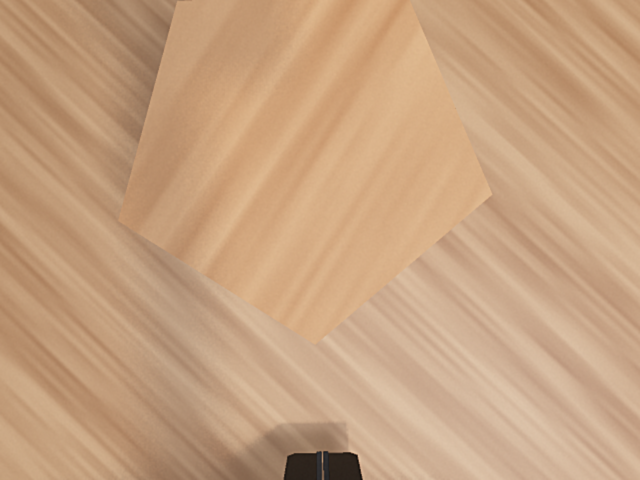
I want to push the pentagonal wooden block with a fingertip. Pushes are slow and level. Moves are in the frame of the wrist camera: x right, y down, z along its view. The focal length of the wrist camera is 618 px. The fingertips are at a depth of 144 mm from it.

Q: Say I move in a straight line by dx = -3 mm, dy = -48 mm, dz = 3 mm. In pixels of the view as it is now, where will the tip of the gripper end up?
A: [309, 255]

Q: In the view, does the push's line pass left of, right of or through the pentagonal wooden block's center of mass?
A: Through it

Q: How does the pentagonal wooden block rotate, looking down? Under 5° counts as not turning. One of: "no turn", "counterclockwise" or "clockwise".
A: no turn

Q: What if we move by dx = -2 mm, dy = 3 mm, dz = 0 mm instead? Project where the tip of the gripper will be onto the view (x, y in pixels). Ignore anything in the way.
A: [312, 474]

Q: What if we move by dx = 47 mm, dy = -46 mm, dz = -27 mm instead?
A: [569, 269]

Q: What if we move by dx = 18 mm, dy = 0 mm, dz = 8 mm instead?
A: [395, 450]

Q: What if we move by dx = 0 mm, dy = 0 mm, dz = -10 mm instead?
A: [322, 477]
